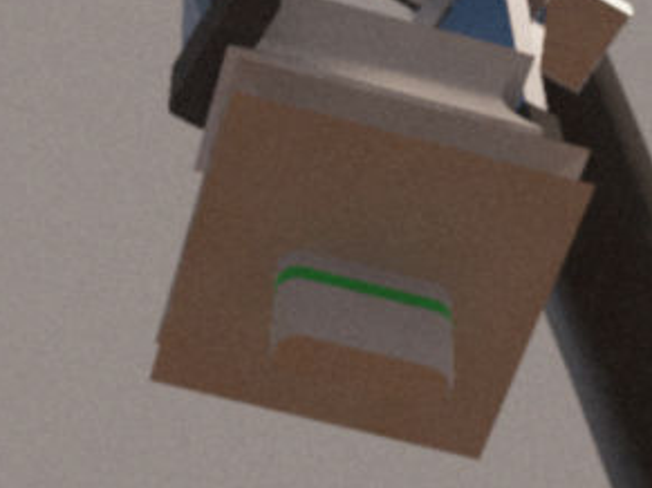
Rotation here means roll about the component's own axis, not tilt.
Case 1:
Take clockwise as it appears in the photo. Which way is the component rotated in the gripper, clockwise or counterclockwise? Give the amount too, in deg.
counterclockwise, 15 degrees

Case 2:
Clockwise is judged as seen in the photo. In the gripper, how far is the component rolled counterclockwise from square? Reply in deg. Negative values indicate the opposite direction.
15
